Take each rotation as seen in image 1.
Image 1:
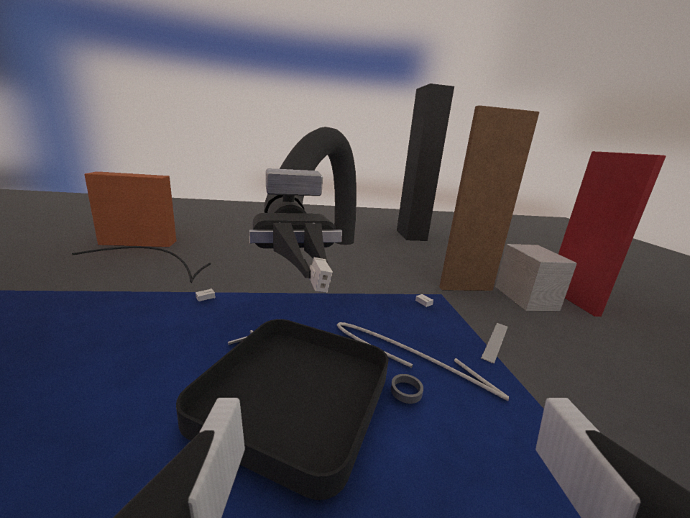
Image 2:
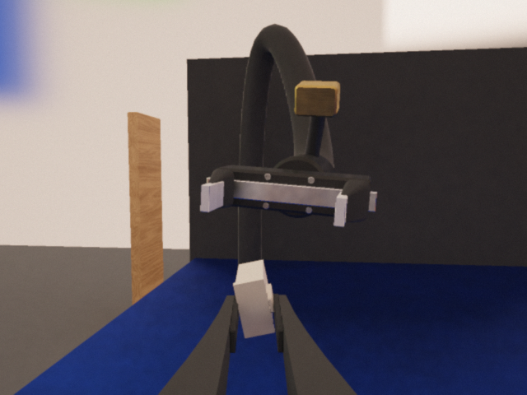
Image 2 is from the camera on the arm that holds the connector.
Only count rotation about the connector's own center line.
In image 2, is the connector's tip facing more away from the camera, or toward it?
Away

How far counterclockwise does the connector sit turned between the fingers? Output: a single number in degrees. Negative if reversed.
-11

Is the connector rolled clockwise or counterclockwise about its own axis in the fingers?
Clockwise
